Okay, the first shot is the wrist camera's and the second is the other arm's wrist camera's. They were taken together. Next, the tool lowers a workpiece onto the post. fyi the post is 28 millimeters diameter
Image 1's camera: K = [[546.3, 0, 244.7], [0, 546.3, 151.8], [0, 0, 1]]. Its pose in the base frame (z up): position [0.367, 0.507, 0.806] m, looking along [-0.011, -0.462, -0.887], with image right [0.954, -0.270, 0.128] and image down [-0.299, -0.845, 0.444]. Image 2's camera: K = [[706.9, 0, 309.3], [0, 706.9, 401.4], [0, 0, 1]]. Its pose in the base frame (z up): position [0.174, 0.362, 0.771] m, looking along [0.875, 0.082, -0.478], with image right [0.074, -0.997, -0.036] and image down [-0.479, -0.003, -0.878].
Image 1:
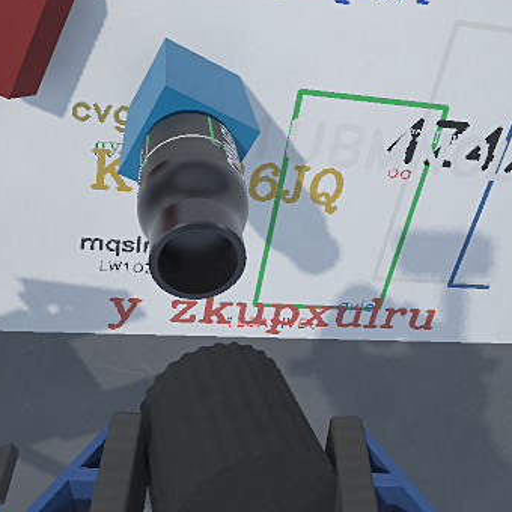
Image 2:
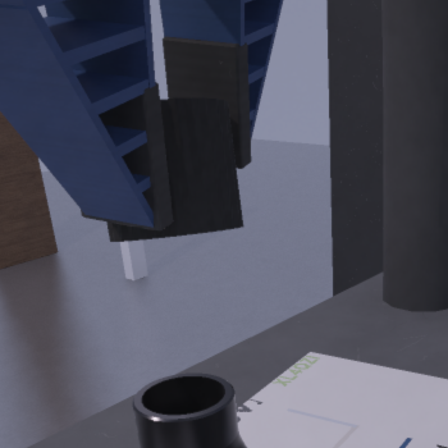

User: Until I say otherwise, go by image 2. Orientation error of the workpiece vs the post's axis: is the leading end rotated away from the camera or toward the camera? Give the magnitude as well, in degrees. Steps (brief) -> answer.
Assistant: If it were straight, the workpiece would be seen about 75° from end-on
It's seen about 88° from end-on
Its rear end leans 88 - 75 = 13° away from the camera, so its leading end points toward the camera
Answer: Toward, 13 deg
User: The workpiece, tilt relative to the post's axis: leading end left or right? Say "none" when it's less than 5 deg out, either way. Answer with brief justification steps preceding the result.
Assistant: Leading end at (177, 234)
10 mm back along its center line: (171, 191)
If it were straight, that would be at (172, 192)
The difference has a component of 1.0 px left
At about 4.24 px/mm, that's 1.0 / 4.24 = 0.2 mm
Its rear end leans asin(0.2 / 10) = 1° that way, so its leading end points right
Answer: none
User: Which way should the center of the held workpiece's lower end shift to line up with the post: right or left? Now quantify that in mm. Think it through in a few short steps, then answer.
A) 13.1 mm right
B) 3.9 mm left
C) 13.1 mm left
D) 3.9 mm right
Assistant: Leading end at (177, 234), post at (183, 394)
Gap along the axis ≈ 44.6 mm
Pushed straight on, it lands at (198, 395)
Its miss has a component of 14.4 px right
Scale that way ≈ 3.69 px/mm
Offset = 14.4 / 3.69 = 3.9 mm
Answer: B
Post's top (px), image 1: (198, 262)
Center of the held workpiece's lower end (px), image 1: (213, 406)
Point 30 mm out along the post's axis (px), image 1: (204, 342)
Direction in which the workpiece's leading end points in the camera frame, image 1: [-0.30, -0.30, 0.91]
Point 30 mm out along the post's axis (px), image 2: (169, 290)
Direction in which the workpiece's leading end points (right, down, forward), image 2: [0.10, 0.96, 0.28]
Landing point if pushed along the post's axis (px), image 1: (201, 273)
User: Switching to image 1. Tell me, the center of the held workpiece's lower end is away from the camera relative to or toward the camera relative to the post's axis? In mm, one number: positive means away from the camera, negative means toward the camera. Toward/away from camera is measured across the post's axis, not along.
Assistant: 4.1
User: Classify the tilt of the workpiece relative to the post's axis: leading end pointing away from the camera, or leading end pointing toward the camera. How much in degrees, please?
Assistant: Away, 8 deg
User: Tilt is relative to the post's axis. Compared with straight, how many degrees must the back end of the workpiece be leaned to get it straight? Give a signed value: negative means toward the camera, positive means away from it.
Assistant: +8°
